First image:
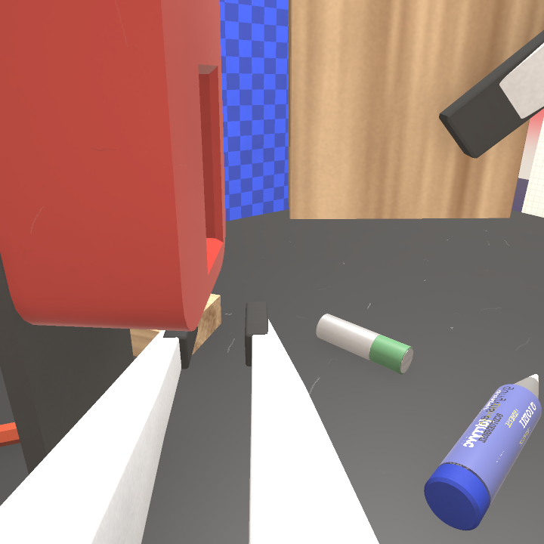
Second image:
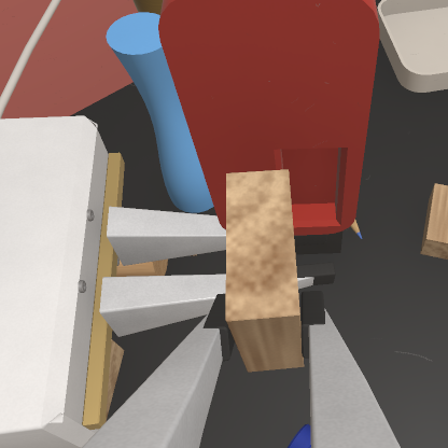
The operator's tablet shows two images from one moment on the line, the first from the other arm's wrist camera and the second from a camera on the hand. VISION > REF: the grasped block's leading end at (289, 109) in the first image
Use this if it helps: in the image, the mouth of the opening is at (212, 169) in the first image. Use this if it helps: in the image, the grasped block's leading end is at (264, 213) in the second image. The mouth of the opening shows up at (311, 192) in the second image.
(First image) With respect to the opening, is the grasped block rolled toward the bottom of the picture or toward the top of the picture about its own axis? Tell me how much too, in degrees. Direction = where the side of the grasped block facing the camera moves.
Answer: 0°
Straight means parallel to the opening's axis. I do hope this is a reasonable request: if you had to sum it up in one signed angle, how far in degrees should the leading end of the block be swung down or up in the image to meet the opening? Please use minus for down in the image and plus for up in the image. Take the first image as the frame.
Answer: +2°
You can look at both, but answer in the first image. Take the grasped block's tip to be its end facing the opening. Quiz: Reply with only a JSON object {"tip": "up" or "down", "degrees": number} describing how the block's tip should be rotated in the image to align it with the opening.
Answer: {"tip": "up", "degrees": 2}
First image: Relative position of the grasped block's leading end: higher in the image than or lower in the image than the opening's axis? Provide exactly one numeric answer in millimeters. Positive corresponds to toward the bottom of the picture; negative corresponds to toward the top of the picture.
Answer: -13.8
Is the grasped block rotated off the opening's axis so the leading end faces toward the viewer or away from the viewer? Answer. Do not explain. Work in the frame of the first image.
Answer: Toward
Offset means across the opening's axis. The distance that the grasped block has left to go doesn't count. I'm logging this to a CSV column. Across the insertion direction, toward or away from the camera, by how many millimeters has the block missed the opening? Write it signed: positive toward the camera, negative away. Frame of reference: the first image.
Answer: 18.3
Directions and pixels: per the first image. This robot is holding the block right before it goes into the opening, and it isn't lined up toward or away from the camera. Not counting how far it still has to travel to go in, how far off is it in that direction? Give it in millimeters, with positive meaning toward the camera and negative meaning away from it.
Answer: +18.3 mm
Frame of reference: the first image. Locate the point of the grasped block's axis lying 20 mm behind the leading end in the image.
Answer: (383, 109)
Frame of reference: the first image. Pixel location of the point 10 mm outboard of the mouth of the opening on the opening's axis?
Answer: (251, 170)
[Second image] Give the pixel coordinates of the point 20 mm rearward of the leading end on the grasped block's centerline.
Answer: (266, 265)
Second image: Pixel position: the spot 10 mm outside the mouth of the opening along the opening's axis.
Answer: (312, 214)
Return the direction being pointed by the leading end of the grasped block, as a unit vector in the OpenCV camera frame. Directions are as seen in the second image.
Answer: [-0.10, -0.86, 0.50]
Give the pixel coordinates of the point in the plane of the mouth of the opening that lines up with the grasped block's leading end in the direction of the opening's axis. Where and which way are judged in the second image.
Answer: (264, 166)
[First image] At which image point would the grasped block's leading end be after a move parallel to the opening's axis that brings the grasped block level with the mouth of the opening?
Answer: (196, 107)
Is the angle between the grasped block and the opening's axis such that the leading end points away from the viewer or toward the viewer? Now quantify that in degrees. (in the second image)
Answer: Away, 1°
